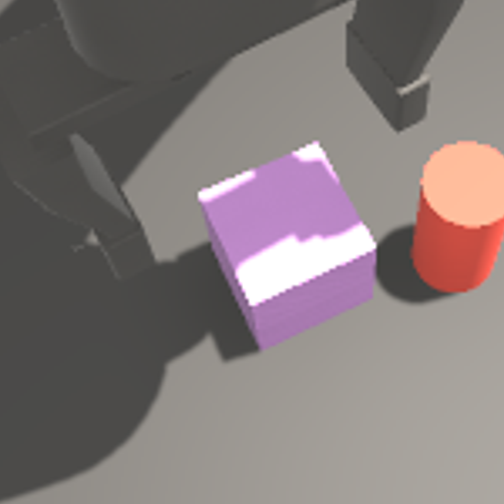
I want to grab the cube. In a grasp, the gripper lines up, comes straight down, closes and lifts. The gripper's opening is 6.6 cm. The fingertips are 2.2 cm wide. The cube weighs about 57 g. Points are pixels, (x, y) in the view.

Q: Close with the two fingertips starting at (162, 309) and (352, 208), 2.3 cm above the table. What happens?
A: It's held firmly, and lifts cleanly.
